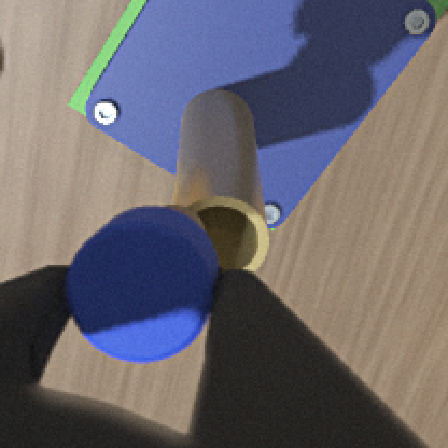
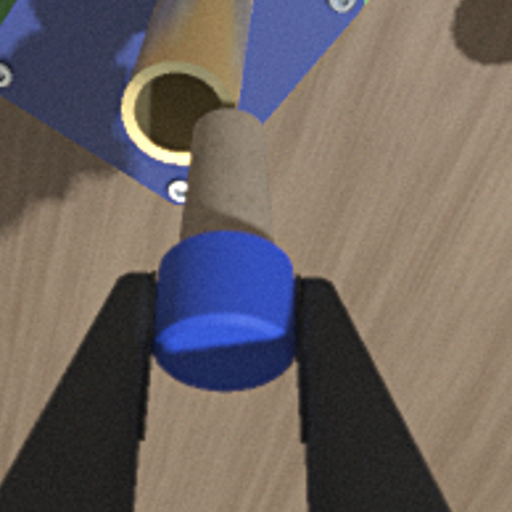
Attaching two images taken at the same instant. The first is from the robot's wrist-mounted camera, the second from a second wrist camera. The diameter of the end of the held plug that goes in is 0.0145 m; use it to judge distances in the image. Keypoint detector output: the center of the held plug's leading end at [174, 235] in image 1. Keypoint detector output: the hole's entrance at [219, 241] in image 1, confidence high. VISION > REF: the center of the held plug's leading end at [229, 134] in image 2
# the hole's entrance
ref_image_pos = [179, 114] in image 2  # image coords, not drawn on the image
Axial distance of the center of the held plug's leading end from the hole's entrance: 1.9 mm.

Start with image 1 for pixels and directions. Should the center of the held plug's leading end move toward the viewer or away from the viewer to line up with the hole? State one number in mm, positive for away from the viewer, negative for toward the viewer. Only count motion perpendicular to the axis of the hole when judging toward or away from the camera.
2

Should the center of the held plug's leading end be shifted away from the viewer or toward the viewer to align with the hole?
Away

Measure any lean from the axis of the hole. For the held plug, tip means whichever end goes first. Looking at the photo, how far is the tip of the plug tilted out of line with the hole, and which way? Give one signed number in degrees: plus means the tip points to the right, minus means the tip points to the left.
4.4°

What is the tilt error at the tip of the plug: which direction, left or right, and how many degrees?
Right, 4.4°

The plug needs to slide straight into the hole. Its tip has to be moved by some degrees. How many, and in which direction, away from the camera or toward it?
16.4 degrees, toward the camera.

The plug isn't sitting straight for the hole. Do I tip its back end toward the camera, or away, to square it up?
Away
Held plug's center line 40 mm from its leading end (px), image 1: [143, 286]
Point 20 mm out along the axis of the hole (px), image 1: [220, 294]
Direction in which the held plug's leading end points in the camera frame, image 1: [-0.02, -0.22, 0.98]
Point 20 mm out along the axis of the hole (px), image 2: [164, 175]
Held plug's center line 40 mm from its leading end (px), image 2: [225, 332]
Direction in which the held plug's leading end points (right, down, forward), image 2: [-0.01, -0.80, 0.60]
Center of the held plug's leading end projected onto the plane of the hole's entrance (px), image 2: [229, 129]
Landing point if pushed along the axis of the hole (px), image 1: [174, 231]
